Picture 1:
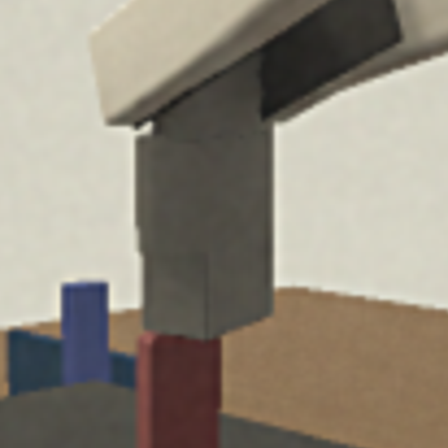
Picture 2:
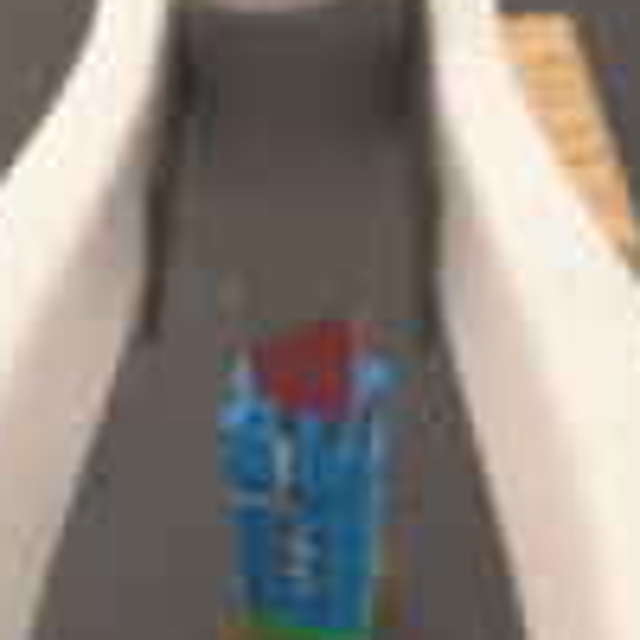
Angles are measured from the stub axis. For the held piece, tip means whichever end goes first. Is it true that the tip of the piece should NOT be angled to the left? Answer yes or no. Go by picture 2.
no

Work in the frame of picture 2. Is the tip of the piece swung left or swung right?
It's swung right.

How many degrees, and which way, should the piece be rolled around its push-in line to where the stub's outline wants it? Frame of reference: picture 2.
33° clockwise.

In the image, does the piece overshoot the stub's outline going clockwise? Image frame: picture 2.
No.

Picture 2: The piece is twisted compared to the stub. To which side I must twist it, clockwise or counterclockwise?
Clockwise

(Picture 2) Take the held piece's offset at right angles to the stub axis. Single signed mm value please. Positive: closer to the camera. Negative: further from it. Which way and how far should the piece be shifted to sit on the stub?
-7

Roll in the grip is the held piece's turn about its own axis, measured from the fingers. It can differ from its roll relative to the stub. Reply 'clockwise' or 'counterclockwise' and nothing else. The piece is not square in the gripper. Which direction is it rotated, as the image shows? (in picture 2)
counterclockwise
